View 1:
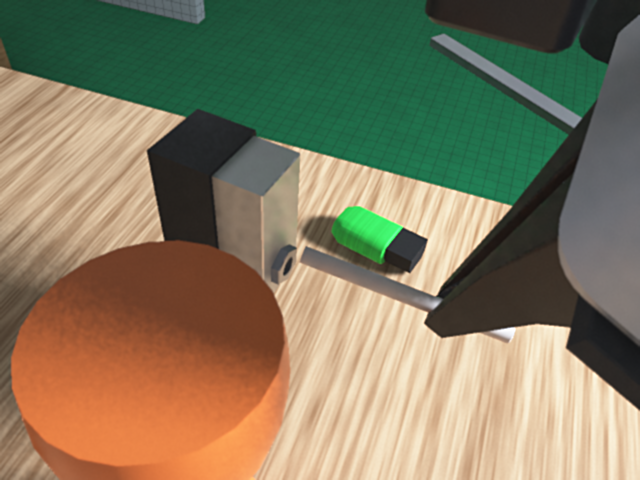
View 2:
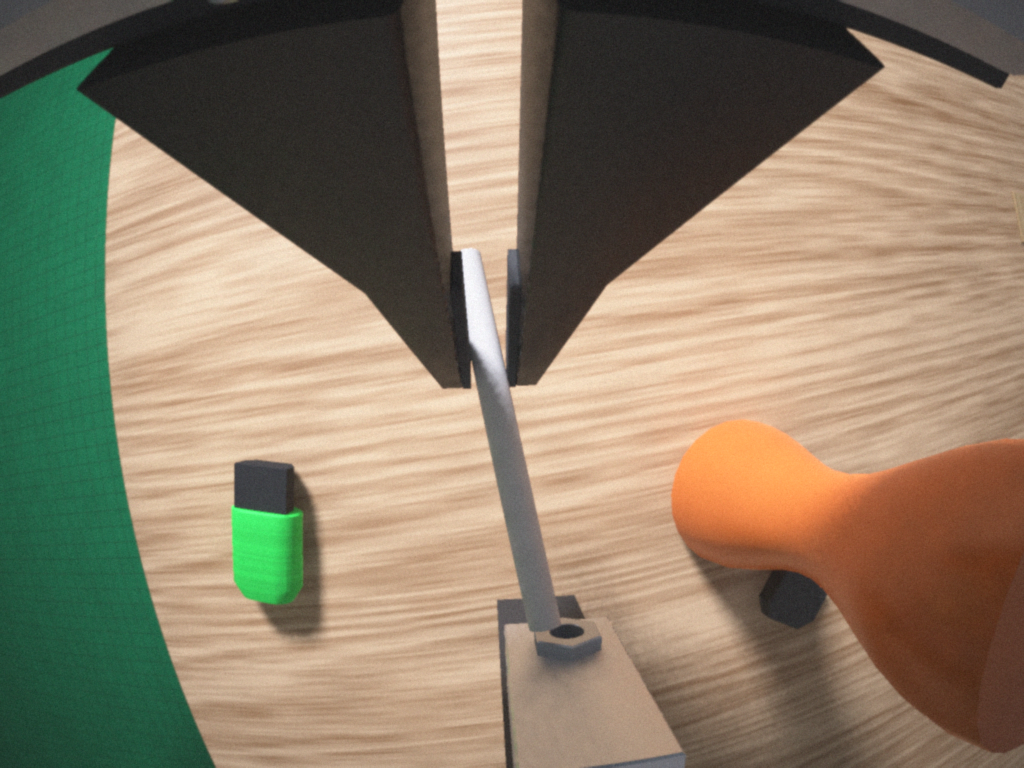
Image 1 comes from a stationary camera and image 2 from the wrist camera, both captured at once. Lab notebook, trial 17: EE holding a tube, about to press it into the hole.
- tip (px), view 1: (302, 254)
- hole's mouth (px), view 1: (288, 266)
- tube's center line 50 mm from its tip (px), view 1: (423, 301)
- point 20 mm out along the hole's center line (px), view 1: (334, 286)
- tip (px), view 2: (545, 626)
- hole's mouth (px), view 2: (567, 630)
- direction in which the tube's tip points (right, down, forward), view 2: [0.21, 0.96, -0.17]
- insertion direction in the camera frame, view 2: [0.04, 1.00, -0.03]
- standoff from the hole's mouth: 3 mm
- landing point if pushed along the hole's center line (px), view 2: (545, 640)
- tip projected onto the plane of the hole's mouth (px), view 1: (295, 251)
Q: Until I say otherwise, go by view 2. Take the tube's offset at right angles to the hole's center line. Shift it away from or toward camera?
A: Away
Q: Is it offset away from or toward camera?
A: Toward
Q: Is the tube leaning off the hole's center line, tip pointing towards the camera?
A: yes
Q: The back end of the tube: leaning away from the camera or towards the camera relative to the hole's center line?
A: away
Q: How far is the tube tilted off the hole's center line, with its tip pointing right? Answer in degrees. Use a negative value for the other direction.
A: 11
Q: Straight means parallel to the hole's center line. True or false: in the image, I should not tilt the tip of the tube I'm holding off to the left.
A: False
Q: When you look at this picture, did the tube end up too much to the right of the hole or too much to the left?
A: left
